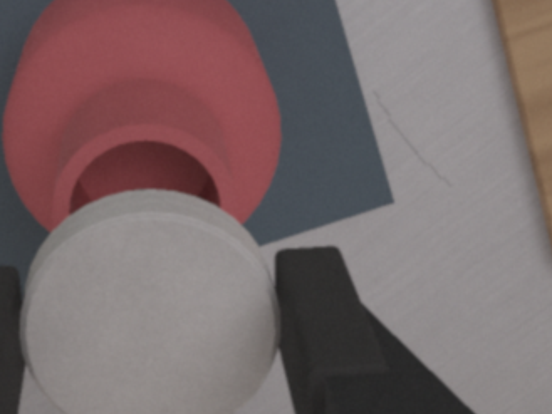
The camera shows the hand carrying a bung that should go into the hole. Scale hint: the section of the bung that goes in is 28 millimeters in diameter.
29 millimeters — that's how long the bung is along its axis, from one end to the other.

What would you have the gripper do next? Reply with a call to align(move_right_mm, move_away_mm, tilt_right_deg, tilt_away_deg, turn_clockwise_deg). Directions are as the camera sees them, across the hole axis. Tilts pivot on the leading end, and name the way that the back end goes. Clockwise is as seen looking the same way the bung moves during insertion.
align(0.0, 0.0, 0, 1, 0)
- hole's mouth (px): [145, 211]
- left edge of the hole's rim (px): [69, 214]
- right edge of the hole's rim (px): [220, 209]
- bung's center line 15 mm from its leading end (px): [148, 293]
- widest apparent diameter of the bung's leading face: 140 px
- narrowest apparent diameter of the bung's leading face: 127 px
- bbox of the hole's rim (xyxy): [69, 140, 220, 279]
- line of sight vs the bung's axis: 25 degrees
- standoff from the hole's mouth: 18.8 mm
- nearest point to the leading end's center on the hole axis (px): [147, 254]
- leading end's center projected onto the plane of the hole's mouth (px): [145, 212]
